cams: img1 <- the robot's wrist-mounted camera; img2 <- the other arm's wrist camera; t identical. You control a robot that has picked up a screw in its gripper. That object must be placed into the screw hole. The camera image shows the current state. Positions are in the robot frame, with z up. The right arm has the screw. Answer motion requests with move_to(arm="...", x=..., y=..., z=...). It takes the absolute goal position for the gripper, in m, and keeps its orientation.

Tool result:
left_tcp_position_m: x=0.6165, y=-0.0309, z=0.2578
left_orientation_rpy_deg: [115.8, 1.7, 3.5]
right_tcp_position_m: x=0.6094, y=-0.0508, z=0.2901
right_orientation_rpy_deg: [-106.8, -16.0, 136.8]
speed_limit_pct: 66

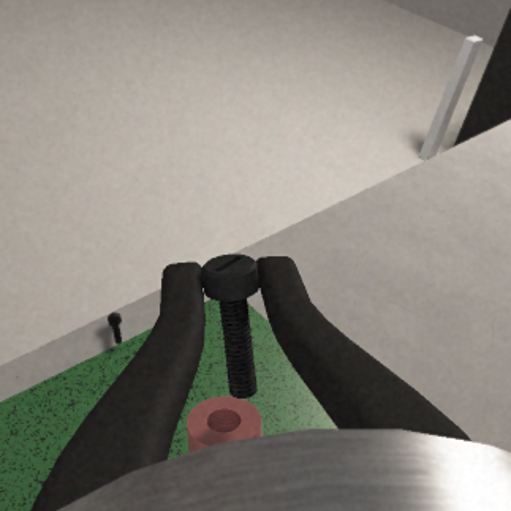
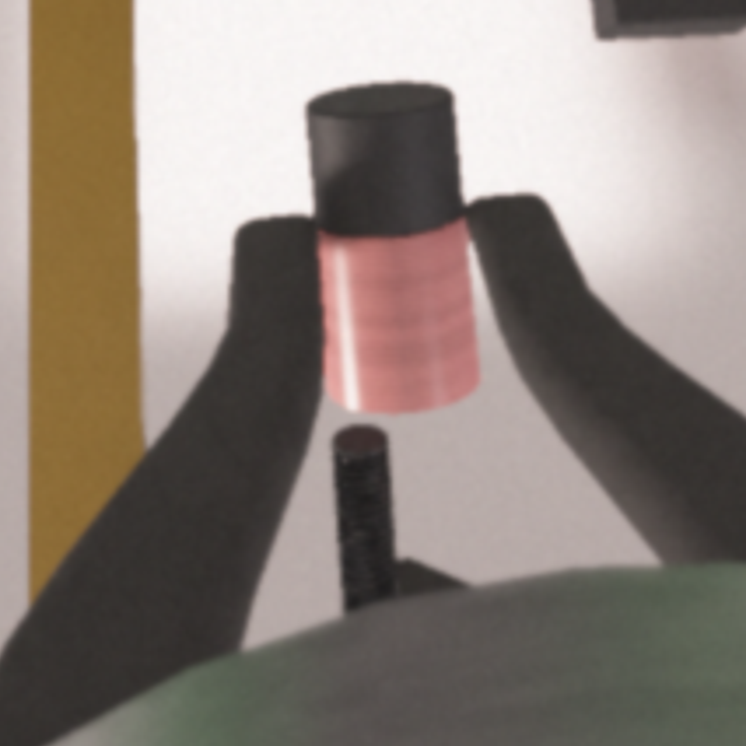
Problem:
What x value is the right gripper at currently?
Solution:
0.6094
